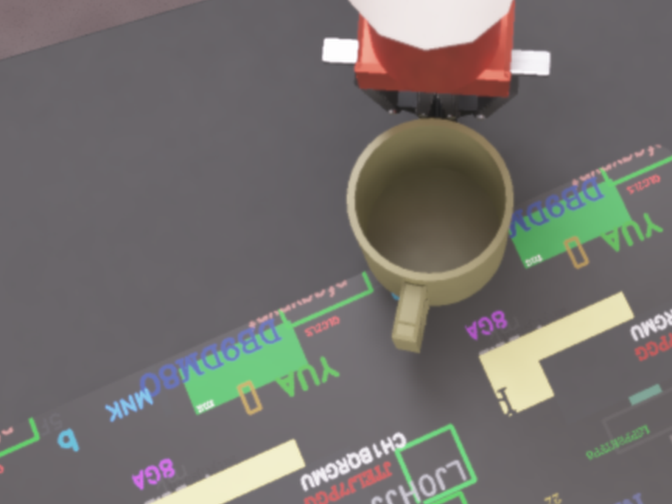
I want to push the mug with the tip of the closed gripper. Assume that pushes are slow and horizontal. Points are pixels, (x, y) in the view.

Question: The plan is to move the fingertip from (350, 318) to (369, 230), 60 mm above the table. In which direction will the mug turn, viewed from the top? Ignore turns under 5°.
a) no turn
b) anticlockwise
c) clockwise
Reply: c
